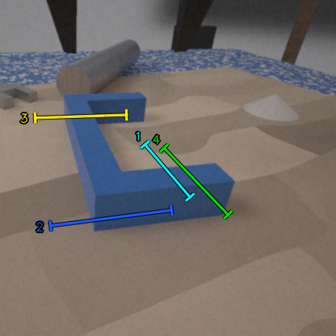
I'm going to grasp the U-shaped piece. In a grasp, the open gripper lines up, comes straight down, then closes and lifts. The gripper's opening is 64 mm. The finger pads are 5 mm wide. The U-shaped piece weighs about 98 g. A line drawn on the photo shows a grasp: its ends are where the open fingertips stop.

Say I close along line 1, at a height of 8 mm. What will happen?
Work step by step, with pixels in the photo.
Open fingertips: [144, 144] and [190, 197]
Way in: a finger hits the U-shaped piece at [199, 174].
Answer: A finger hits the U-shaped piece on the way in.
